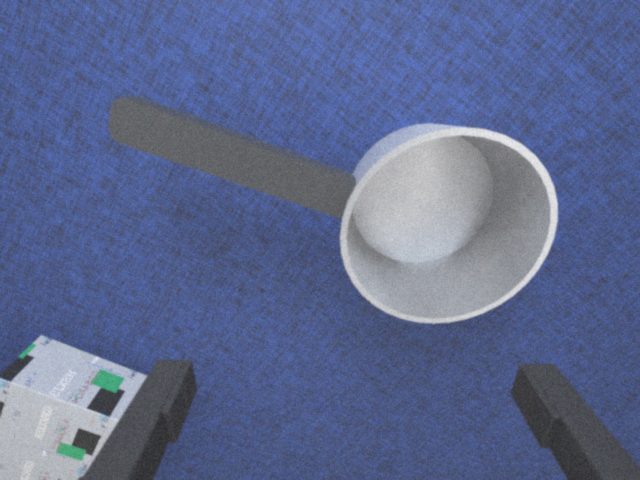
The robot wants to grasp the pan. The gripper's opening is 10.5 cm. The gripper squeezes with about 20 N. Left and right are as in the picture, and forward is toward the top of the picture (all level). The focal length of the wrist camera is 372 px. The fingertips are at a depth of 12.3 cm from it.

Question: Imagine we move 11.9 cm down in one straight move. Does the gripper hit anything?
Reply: No

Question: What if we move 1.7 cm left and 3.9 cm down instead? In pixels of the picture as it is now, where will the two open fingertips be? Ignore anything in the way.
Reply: (183, 305) and (430, 307)
